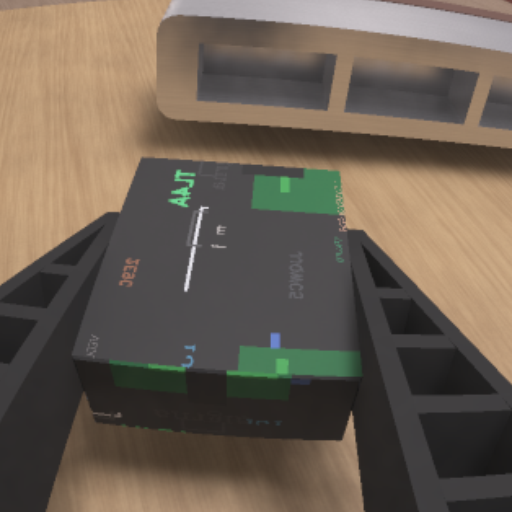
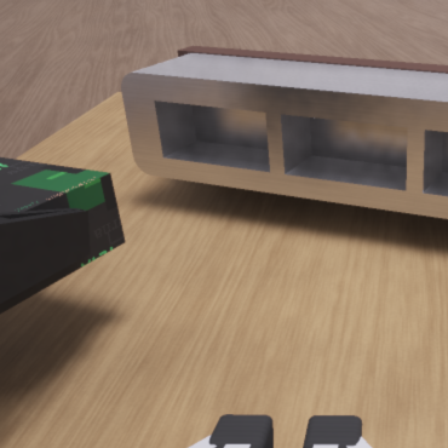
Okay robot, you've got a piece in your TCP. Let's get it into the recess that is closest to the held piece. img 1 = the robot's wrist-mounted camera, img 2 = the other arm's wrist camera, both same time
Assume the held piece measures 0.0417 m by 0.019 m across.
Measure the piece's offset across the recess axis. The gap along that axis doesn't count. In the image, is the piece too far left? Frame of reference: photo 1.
Yes
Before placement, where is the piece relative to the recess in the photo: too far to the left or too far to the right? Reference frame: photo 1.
It's too far to the left.
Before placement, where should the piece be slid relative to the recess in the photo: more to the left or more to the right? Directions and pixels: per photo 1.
It should be slid more to the right.
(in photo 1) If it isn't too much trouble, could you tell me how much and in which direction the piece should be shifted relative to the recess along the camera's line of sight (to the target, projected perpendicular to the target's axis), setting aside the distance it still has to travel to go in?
1.5 mm away from the camera
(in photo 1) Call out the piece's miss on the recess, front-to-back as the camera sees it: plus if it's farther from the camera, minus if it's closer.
-1.5 mm
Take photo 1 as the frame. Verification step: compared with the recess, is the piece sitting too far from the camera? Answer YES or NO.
NO
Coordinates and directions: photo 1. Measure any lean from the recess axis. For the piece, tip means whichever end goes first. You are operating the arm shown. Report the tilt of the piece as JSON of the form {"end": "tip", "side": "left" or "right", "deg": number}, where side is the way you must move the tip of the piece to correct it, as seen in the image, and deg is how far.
{"end": "tip", "side": "left", "deg": 2.7}
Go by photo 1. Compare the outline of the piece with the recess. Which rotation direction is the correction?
Clockwise
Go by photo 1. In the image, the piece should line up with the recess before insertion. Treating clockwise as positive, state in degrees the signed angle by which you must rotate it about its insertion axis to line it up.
+1.5°
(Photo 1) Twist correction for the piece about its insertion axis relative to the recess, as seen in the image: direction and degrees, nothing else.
clockwise 1.5°
